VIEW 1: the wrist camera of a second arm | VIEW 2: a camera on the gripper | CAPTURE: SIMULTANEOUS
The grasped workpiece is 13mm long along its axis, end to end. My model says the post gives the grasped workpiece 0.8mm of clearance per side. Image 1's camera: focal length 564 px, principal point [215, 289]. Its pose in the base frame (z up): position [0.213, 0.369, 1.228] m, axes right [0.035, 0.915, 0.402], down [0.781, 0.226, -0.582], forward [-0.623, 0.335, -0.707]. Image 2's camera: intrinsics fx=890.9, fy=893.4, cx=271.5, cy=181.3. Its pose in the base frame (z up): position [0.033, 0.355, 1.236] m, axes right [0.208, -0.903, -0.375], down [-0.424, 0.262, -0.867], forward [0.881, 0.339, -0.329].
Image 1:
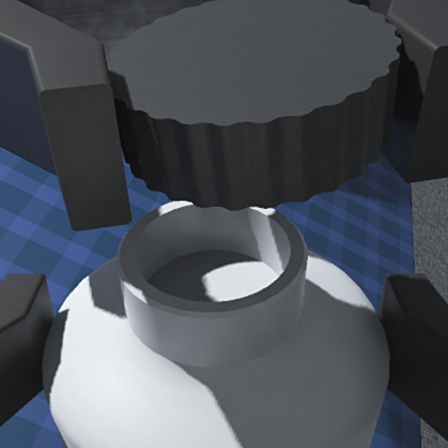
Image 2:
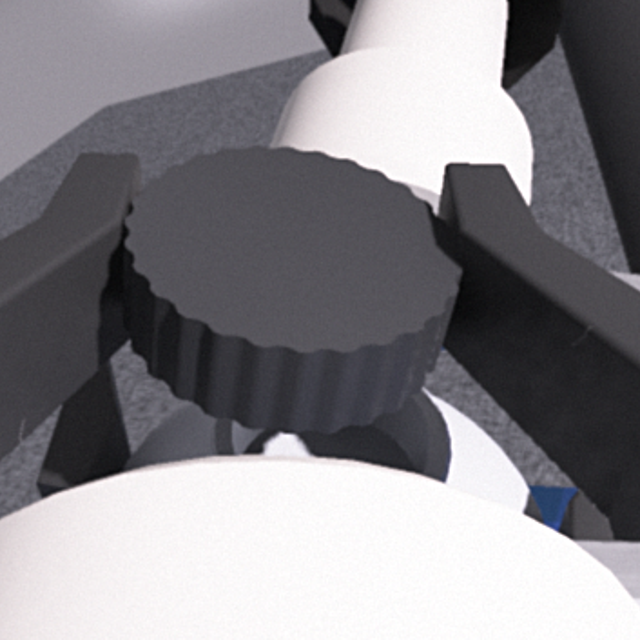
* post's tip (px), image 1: [211, 247]
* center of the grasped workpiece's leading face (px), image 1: [253, 127]
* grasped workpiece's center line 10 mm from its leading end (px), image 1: [249, 68]
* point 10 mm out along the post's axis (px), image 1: [210, 203]
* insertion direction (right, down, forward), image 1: [0.02, 0.73, 0.68]
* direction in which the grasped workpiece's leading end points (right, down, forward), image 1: [0.12, 0.69, 0.71]
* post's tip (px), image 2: [330, 431]
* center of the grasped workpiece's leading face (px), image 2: [282, 310]
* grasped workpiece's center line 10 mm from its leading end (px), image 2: [291, 252]
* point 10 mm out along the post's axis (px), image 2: [333, 385]
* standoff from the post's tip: 24 mm
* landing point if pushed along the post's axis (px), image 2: [280, 427]
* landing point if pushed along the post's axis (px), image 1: [251, 242]
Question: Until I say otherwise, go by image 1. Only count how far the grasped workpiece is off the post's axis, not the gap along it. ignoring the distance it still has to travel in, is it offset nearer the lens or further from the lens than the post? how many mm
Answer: further from the lens, 1 mm
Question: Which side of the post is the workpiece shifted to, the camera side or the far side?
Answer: The far side, 1 mm.
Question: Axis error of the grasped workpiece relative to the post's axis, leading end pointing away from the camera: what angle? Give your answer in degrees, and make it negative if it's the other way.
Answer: 3
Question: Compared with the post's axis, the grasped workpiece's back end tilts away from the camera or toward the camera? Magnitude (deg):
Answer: toward, 3°
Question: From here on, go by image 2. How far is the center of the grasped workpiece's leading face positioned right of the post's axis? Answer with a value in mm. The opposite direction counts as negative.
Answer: -8
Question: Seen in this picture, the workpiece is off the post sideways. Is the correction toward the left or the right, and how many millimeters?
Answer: Toward the right, 8 mm
